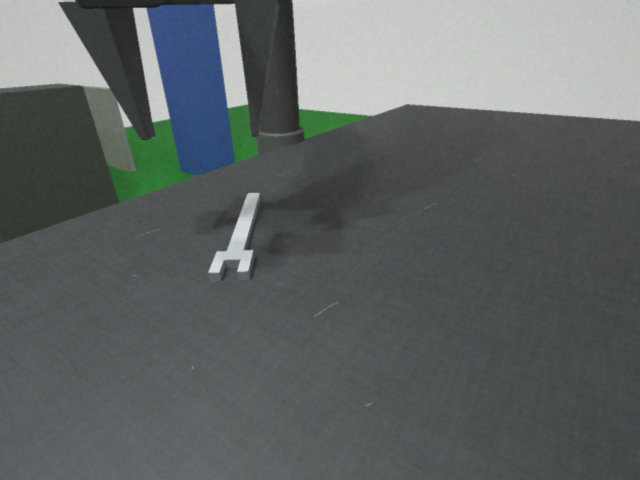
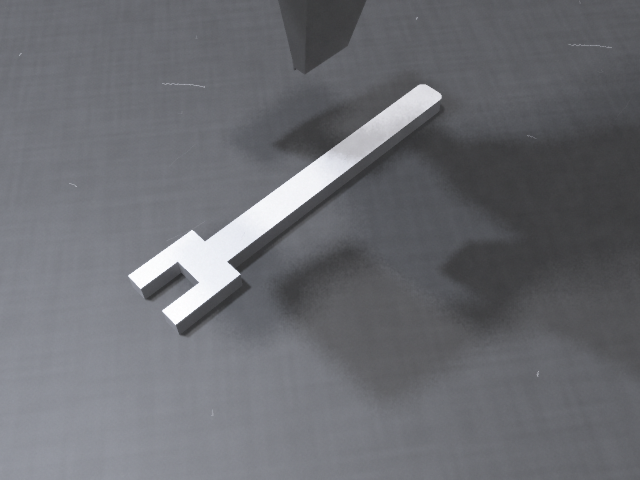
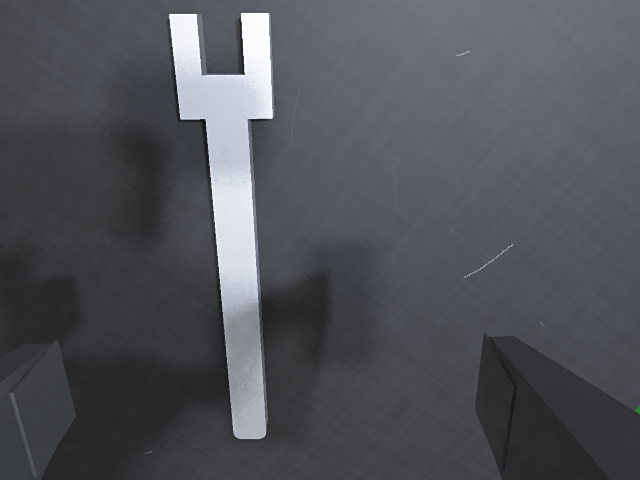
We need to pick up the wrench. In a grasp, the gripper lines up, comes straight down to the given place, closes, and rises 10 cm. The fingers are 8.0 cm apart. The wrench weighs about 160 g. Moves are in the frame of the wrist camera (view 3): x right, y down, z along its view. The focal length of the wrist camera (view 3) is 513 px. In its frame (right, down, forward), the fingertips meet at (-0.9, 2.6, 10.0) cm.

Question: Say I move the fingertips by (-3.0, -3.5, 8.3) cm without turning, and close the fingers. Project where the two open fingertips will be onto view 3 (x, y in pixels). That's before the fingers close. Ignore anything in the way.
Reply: (97, 217) and (322, 213)

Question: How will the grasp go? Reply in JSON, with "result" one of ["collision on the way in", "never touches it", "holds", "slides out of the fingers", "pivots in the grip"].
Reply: {"result": "holds"}

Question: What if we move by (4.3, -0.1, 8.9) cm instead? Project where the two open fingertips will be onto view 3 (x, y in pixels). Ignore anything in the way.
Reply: (303, 311) and (520, 308)

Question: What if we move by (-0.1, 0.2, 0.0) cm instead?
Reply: (60, 389) and (471, 382)
